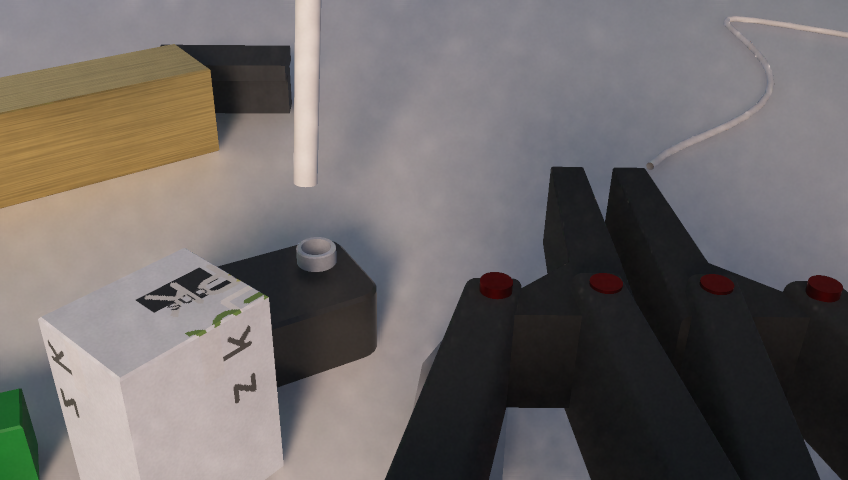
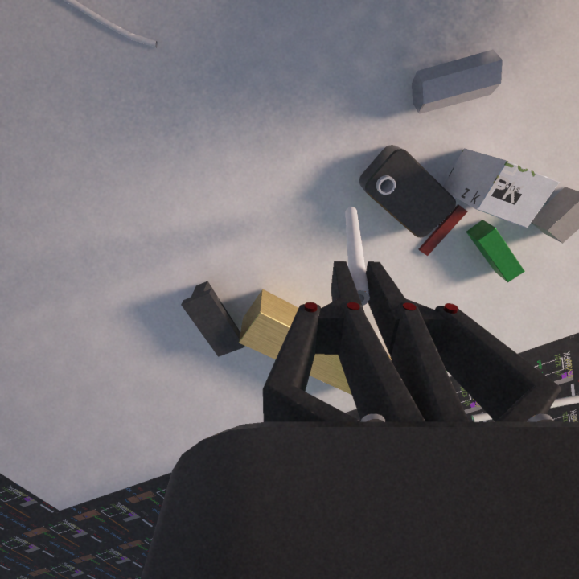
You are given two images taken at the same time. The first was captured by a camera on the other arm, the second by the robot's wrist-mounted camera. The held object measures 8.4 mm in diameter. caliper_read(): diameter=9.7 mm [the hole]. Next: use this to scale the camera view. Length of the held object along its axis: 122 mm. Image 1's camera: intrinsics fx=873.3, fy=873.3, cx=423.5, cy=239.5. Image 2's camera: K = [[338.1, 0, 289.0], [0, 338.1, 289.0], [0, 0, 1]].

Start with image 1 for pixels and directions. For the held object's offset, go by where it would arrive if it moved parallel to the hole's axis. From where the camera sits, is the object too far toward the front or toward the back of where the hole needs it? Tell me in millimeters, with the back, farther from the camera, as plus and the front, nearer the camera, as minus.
+31 mm
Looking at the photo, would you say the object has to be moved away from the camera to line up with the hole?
No
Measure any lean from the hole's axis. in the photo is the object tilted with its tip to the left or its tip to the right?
left
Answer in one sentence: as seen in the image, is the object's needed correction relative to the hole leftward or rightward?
Its needed correction is rightward.
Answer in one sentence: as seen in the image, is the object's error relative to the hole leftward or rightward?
Its error is leftward.
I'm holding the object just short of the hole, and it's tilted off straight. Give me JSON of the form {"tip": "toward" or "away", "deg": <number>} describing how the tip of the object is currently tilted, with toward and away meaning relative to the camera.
{"tip": "toward", "deg": 7}
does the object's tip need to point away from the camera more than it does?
yes
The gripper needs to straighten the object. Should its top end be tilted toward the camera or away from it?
toward
